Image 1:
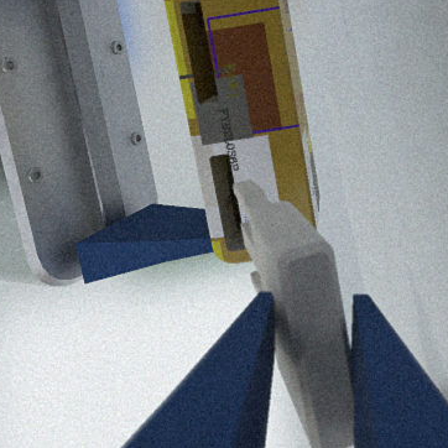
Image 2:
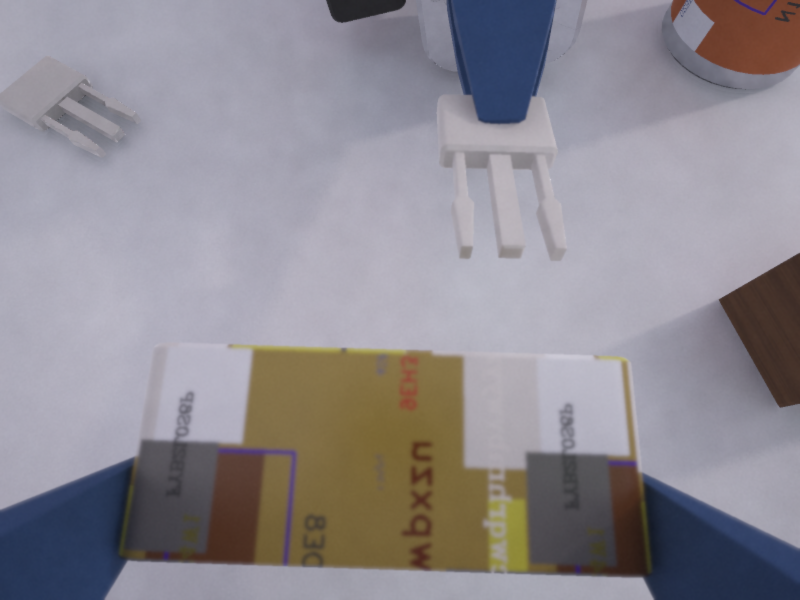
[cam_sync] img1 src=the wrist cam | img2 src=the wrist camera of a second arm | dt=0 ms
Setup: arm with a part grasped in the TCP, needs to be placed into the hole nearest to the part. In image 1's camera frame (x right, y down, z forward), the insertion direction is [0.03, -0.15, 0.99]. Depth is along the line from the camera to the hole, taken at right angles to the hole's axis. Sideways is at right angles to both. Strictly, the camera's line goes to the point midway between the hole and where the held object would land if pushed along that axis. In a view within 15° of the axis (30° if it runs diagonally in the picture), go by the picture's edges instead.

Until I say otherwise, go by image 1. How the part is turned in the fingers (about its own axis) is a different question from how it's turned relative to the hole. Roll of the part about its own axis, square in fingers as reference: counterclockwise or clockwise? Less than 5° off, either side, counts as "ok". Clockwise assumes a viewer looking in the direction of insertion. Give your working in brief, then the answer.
Across its leading end, its midline runs from [242, 234] to [262, 228]
Square in the fingers, that would run from [242, 232] to [262, 230]
So it's rolled about 11° counterclockwise
Answer: counterclockwise

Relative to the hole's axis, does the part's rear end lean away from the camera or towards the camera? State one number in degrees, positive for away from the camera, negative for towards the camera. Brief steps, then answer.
Leading end at [252, 231]
50 mm back along its center line: [323, 353]
If it were straight, that would be at [197, 385]
The difference has a component of 67.1 px towards the camera
At about 7.51 px/mm, that's 67.1 / 7.51 = 8.9 mm
Its rear end leans asin(8.9 / 50) = 10° that way, so its leading end points away from the camera
Answer: -10

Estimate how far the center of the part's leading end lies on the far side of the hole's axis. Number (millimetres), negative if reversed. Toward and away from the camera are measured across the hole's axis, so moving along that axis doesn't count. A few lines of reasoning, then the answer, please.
Image 1: leading end at [252, 231], hole at [228, 203]
Image 2: leading end at [512, 253], hole at [532, 358]
Let g be the gap along the axis, d the offset away from image 1's camera, and s the offset to the right in image 1
s ≈ 7.5 mm
In image 1 it looks 2.8 mm out along the axis: 0.36 g + 0.93 d - 0.07 s = 2.8
In image 2 it looks 21.7 mm out along the axis: 0.99 g + 0.04 d - 0.14 s = 21.7
Solving: g = 23.2 mm, d = -5.4 mm
Answer: -5.4

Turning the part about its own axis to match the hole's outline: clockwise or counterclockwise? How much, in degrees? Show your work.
Across its leading end, its midline runs from [242, 234] to [262, 228]
Matched to the hole, that would run from [242, 234] to [262, 228]
So it's rolled about 0°
Answer: 0°

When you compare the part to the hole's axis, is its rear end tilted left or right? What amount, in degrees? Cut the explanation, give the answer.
right, 15°

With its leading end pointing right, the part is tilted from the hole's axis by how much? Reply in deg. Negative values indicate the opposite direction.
-15

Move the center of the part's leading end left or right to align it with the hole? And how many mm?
left, 7.5 mm

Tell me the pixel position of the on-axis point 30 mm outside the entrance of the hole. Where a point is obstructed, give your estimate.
[201, 253]

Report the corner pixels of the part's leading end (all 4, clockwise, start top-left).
[232, 183], [252, 179], [271, 277], [251, 283]

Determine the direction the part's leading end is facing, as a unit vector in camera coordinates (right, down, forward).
[-0.28, -0.09, 0.96]

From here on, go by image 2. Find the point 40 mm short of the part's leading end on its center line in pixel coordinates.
[493, 130]

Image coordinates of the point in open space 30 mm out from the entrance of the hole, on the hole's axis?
[525, 203]

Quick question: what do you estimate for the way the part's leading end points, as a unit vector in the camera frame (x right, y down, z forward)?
[-0.02, 0.84, -0.55]

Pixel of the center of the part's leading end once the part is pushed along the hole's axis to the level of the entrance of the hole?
[516, 365]

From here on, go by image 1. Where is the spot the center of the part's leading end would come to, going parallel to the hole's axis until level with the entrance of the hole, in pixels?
[264, 196]

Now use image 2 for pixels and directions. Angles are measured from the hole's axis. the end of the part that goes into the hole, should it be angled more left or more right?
left

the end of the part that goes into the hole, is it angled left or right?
right
